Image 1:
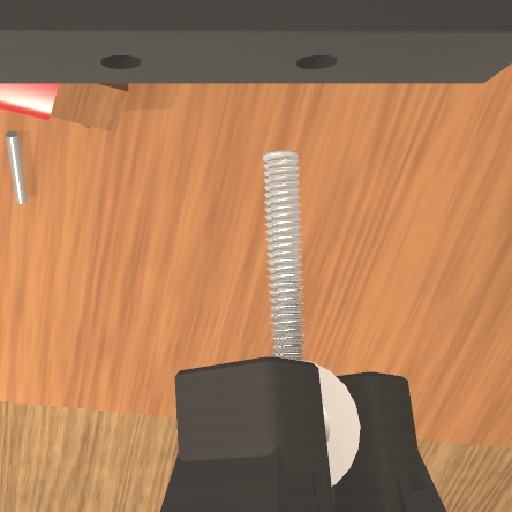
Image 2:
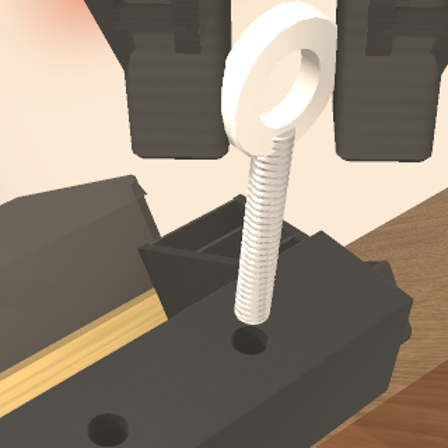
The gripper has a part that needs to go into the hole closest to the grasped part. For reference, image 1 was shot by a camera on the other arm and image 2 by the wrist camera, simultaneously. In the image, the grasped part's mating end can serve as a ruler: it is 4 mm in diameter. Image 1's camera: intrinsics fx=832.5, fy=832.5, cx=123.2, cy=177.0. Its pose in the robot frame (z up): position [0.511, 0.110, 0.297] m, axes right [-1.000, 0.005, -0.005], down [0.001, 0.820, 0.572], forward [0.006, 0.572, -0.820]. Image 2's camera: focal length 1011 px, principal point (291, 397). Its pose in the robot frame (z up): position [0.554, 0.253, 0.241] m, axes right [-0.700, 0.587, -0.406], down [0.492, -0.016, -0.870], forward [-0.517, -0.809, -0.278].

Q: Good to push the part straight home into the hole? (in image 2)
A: No. Move the part 4.9 mm away from the camera. Then push it straight in.
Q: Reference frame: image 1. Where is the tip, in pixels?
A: (280, 154)
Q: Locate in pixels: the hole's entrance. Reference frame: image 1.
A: (316, 62)
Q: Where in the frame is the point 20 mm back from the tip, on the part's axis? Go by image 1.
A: (287, 337)
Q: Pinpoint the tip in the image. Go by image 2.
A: (251, 312)
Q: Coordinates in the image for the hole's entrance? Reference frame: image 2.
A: (249, 340)
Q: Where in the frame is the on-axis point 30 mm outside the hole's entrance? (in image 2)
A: (275, 132)
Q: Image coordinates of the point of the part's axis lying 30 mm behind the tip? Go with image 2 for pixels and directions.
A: (281, 73)
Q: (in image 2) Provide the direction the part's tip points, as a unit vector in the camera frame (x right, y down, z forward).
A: [-0.12, 0.64, 0.76]
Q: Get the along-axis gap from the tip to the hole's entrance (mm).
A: 9.6 mm
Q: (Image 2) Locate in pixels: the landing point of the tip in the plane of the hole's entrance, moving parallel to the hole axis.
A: (244, 370)
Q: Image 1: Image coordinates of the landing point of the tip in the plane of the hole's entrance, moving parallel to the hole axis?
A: (277, 71)
